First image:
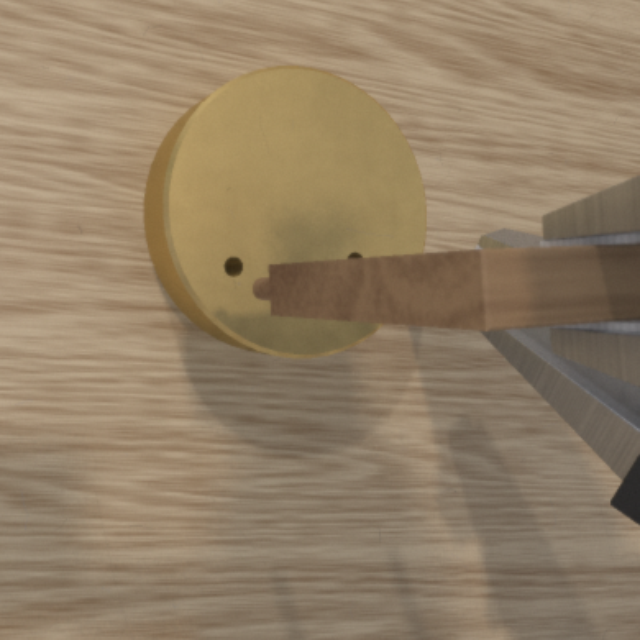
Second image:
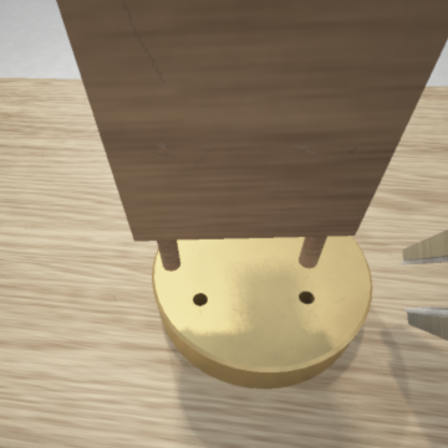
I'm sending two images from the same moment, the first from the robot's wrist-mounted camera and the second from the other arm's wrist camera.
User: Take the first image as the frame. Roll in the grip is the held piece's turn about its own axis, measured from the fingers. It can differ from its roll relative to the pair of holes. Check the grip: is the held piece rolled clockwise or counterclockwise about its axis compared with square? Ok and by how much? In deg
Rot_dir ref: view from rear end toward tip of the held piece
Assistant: 0°
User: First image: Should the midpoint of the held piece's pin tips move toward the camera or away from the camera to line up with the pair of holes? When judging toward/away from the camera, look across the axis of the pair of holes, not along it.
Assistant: away
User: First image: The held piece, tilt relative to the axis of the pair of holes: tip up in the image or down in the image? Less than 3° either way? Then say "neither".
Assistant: neither
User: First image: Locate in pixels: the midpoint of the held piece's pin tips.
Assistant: [334, 285]
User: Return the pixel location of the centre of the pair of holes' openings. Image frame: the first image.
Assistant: [296, 264]
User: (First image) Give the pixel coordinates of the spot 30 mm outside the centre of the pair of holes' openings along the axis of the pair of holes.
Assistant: [364, 259]
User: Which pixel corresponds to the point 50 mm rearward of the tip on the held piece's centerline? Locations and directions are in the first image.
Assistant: [512, 283]
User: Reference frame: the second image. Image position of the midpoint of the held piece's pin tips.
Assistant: [239, 263]
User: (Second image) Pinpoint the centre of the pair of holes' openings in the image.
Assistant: [253, 298]
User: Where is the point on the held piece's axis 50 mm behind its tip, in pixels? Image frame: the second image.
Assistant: [252, 54]
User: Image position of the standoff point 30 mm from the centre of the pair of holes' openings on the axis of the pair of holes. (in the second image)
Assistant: [261, 239]
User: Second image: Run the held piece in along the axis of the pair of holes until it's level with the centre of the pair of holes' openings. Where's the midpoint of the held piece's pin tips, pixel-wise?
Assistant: [236, 313]
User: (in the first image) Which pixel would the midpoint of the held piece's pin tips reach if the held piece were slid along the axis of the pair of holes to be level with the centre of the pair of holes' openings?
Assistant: [276, 285]
